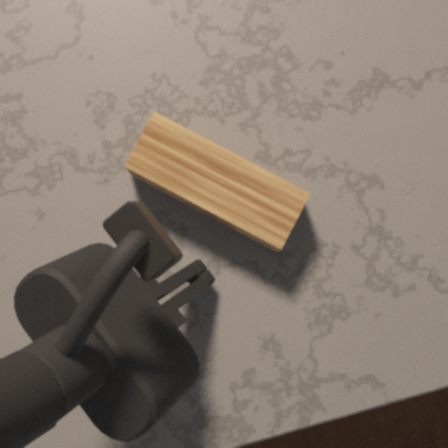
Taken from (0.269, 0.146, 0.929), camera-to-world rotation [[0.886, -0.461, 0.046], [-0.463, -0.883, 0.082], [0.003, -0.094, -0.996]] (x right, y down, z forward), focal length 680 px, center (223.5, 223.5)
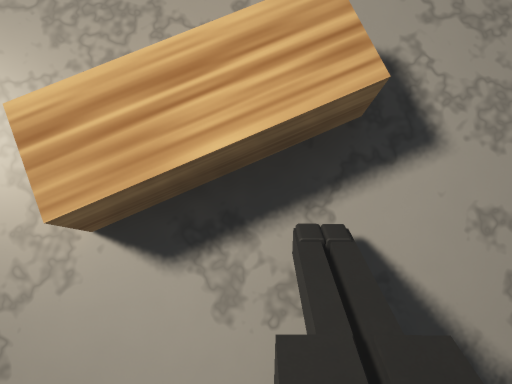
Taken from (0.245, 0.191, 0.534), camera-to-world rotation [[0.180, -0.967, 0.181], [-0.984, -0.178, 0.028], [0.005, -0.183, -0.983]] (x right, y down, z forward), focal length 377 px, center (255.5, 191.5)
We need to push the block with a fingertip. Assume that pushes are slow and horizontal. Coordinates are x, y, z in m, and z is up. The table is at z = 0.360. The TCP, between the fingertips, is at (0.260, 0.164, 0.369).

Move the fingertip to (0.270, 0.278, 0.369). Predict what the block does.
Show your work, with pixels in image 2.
The push goes from (319, 239) to (72, 171).
In image 2, it goes mostly left.
The center of mass is at (205, 110). Projected to the push's height, it's at (208, 120).
The push's line passes below the center of mass.
Pushing left, below the center of mass, turns it clockwise.
Answer: It slides, and turns clockwise by about 20° (seen from above).
